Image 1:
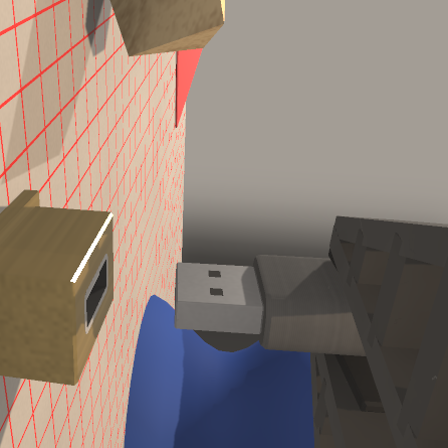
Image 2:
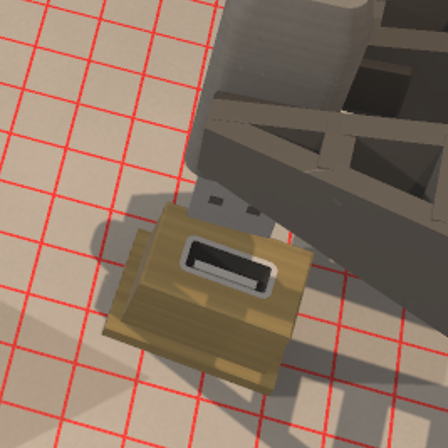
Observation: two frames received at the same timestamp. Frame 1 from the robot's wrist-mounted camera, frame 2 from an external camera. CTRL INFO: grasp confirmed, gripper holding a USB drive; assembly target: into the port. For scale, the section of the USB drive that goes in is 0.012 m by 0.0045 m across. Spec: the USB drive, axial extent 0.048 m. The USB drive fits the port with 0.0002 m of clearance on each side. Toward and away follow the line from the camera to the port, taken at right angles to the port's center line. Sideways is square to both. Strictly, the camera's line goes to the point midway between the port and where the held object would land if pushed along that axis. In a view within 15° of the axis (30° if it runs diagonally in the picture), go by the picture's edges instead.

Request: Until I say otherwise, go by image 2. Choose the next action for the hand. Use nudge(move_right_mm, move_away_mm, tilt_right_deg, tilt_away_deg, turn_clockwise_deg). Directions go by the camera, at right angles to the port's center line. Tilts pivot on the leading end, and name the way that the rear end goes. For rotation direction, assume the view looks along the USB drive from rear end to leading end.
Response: nudge(3.4, -0.3, 6, 0, 1)
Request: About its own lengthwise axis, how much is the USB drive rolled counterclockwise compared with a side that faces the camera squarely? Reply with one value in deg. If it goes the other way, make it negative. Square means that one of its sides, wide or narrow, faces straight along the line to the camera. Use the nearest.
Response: 2
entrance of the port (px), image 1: [97, 291]
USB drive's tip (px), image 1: [175, 293]
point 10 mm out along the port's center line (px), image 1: [165, 298]
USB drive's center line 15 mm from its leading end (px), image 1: [278, 300]
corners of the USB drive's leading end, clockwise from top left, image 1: [176, 261], [175, 301], [174, 329], [174, 286]
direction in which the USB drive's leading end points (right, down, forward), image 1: [-0.99, -0.05, 0.10]
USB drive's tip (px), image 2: [230, 216]
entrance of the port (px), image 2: [228, 266]
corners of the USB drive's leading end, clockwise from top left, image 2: [193, 193], [275, 215], [269, 240], [185, 217]
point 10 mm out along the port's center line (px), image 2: [248, 233]
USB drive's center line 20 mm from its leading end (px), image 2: [259, 129]
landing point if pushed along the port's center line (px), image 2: [208, 254]
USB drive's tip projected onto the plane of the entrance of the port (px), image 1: [102, 286]
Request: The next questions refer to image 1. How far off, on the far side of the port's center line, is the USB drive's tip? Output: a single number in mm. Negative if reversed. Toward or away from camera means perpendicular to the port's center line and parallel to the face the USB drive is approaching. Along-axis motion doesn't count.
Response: 3.3
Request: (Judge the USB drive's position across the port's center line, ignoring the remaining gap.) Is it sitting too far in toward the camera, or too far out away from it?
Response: Too far out away from it
